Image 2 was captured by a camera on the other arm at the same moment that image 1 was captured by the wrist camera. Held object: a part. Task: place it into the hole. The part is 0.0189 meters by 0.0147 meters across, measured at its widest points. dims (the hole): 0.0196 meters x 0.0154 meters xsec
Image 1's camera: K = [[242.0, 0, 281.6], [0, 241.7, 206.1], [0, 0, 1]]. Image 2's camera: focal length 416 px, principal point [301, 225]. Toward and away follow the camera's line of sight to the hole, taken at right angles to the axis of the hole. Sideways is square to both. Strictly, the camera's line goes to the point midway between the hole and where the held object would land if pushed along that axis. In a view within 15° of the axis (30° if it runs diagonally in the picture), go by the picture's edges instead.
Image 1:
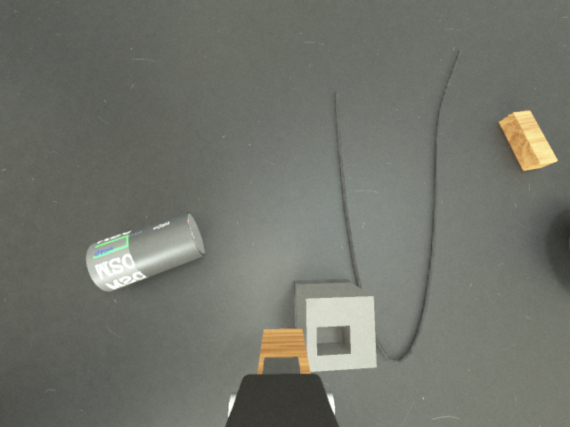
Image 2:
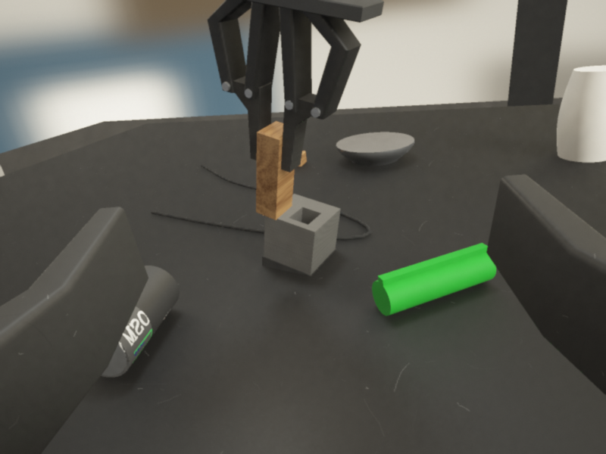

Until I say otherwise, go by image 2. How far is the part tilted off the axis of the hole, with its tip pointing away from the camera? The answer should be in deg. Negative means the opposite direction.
6
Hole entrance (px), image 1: [333, 340]
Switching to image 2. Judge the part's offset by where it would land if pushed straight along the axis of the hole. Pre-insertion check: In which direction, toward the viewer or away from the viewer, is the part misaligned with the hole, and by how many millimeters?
Toward the viewer, 22.9 mm
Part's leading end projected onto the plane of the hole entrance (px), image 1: [280, 330]
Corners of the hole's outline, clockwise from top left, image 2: [288, 217], [302, 207], [321, 213], [308, 224]
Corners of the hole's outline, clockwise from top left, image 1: [316, 327], [350, 325], [351, 353], [317, 355]
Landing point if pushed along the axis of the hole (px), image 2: [273, 230]
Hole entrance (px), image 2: [305, 215]
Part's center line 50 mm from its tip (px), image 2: [277, 137]
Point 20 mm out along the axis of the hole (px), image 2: [307, 189]
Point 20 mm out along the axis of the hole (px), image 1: [346, 359]
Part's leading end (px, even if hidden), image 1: [283, 343]
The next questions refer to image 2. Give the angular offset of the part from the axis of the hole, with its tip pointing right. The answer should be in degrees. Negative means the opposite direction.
0
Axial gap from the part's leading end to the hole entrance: 15.3 mm
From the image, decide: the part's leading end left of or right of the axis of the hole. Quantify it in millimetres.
Left, 21.0 mm
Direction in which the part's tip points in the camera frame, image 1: [-0.01, 0.03, 1.00]
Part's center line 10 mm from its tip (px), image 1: [283, 354]
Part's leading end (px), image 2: [274, 210]
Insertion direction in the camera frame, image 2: [-0.07, 0.86, 0.51]
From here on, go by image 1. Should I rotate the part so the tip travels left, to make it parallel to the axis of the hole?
Yes
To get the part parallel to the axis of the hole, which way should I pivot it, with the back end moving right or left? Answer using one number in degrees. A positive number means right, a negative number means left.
6
